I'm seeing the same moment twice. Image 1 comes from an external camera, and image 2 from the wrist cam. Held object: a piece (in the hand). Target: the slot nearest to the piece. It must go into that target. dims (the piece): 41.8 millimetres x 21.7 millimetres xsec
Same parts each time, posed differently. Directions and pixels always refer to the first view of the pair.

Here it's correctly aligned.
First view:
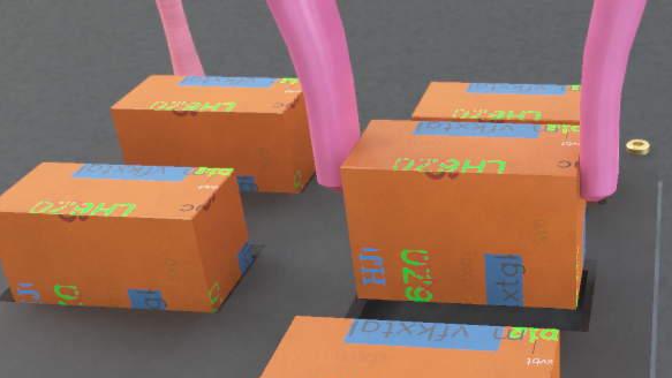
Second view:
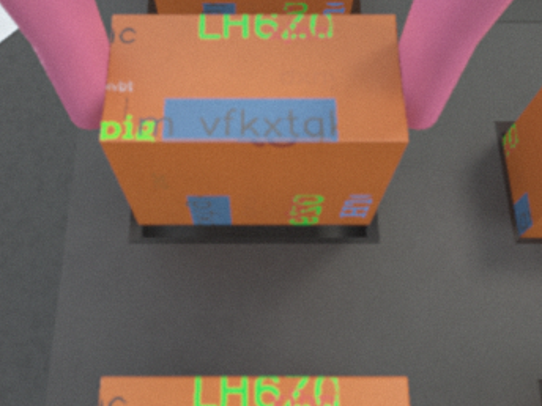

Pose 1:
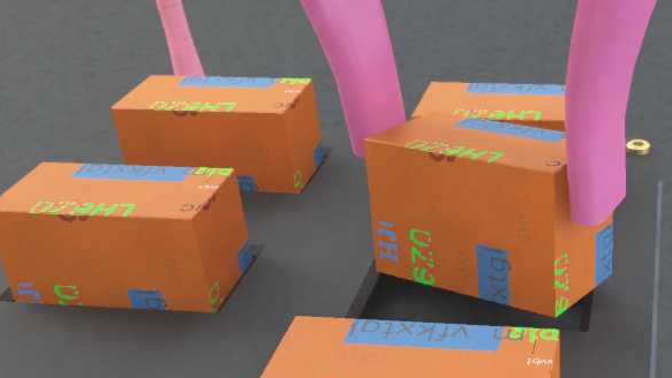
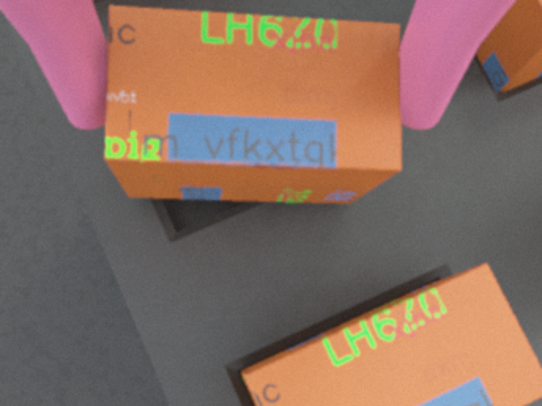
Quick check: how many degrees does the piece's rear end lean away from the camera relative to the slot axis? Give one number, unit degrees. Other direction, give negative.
6.7
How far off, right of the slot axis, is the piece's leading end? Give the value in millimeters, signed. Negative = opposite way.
4
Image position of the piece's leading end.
(493, 273)

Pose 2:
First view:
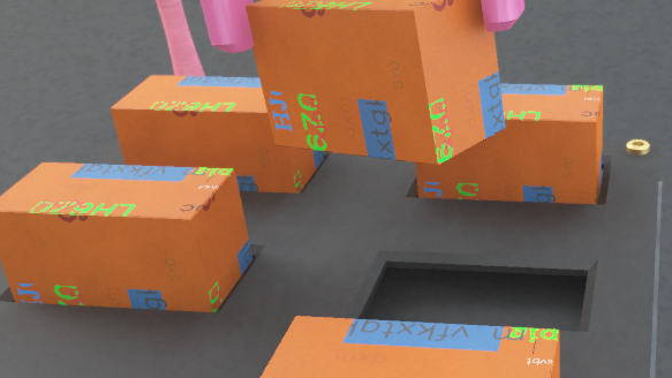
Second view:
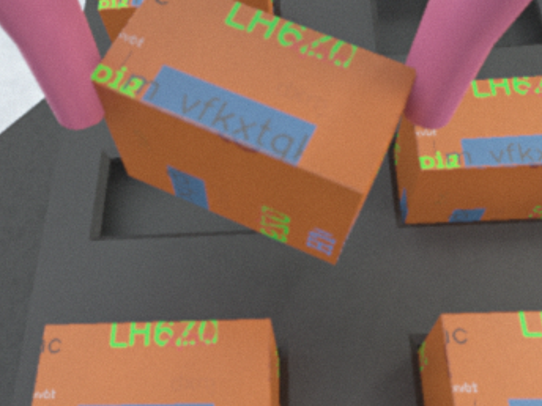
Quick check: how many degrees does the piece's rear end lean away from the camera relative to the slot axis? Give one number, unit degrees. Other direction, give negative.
6.1
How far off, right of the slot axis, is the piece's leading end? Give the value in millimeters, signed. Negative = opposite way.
-15
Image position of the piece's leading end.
(388, 137)

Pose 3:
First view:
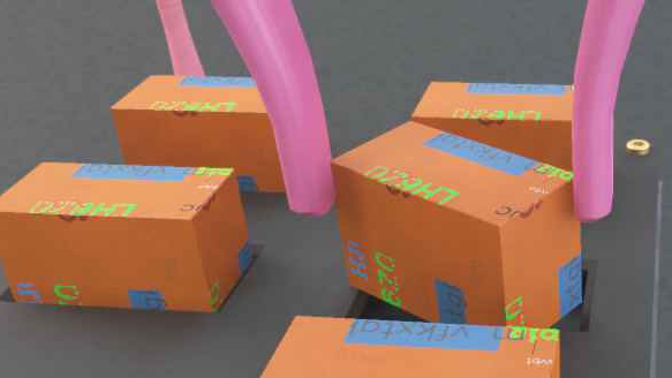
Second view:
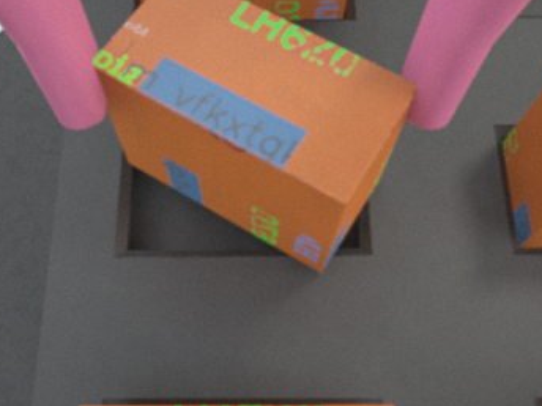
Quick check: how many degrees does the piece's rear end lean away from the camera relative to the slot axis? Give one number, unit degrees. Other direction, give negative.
-1.6
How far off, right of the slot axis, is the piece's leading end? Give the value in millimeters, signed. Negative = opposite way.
-3
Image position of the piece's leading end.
(463, 294)

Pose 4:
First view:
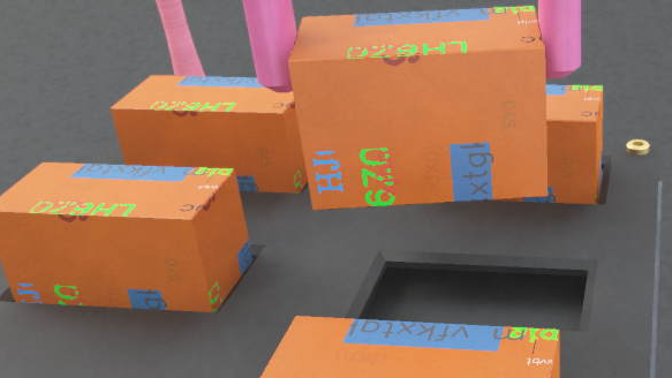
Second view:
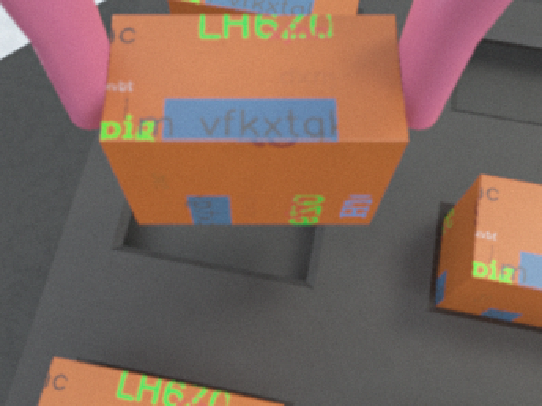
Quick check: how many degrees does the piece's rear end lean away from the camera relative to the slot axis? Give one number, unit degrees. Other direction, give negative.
-1.5
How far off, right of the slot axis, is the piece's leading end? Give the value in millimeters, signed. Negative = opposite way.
-7
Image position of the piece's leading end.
(431, 176)
